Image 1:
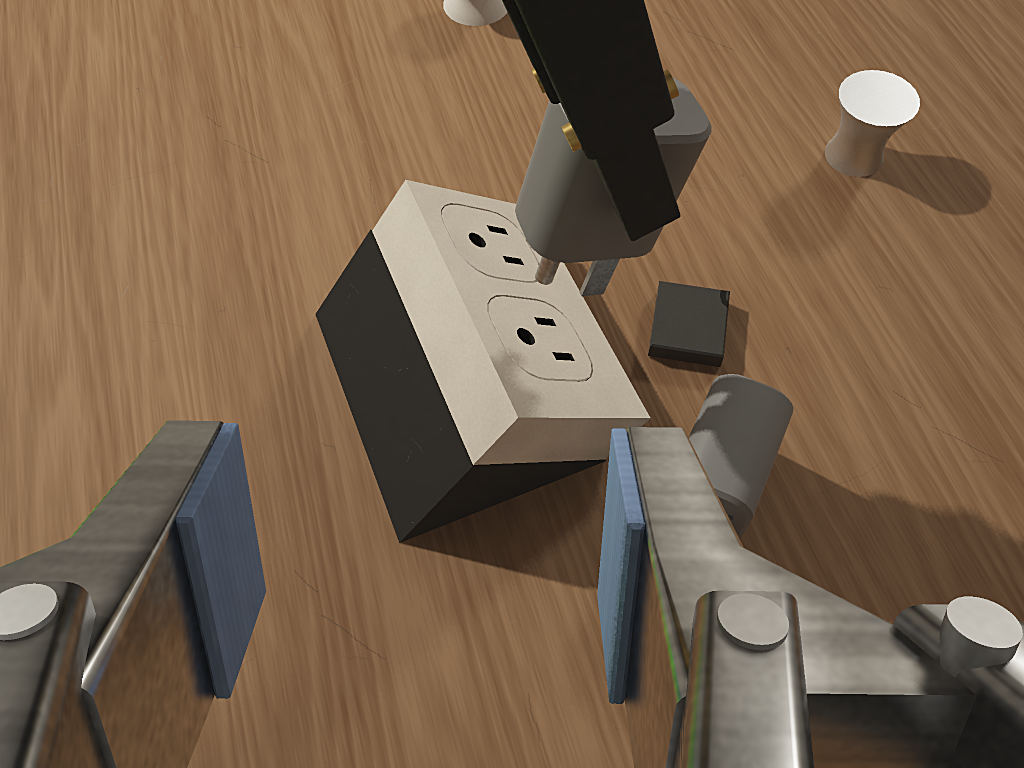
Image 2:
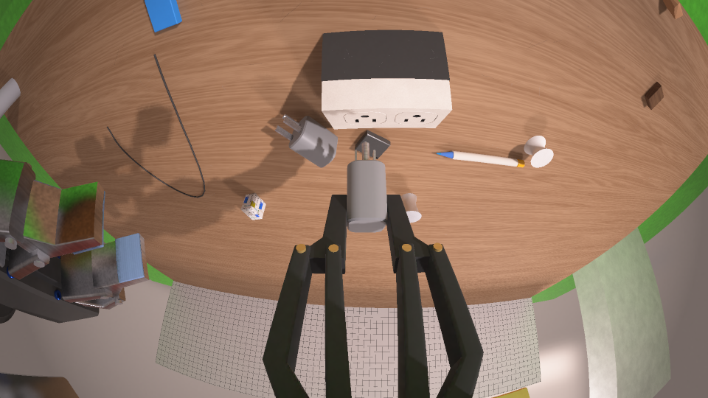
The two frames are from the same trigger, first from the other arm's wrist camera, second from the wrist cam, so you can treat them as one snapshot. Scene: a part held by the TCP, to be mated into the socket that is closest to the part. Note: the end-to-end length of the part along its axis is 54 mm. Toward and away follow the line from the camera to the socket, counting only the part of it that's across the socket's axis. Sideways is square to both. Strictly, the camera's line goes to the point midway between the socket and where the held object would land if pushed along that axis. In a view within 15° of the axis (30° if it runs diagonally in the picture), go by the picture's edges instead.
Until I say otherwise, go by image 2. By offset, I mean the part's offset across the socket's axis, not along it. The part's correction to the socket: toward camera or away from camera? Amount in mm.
Away from camera, 10.5 mm.
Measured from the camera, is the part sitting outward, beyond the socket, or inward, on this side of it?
Inward
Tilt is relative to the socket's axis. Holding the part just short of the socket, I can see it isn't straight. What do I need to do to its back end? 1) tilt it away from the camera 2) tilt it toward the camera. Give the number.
1
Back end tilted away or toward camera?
toward
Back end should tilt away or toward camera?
away
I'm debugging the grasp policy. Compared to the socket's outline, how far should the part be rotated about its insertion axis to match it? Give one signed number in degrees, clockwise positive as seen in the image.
-5°
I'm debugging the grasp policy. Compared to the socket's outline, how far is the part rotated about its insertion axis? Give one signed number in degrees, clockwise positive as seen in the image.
5°
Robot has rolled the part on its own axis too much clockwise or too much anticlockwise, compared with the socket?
clockwise
